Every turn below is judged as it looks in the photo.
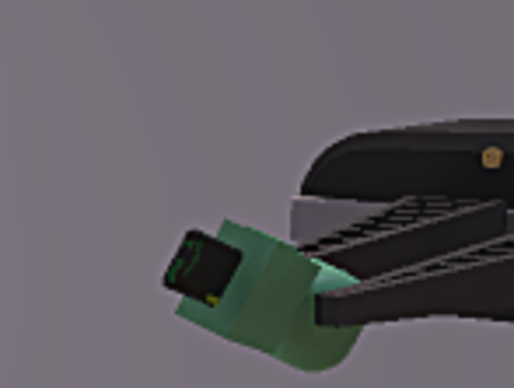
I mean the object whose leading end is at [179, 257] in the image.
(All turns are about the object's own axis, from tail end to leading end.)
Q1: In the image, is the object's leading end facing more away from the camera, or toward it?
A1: toward

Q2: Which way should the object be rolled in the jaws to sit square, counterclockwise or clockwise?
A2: counterclockwise

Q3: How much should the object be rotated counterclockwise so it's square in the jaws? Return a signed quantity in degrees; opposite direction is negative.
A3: +17
